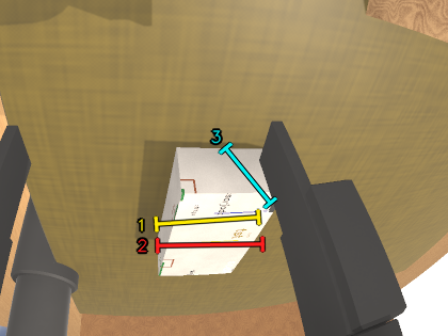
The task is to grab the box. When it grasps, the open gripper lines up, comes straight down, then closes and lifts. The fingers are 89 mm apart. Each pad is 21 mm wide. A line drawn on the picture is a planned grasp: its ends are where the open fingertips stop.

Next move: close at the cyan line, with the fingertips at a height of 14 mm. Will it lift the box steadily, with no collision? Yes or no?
No
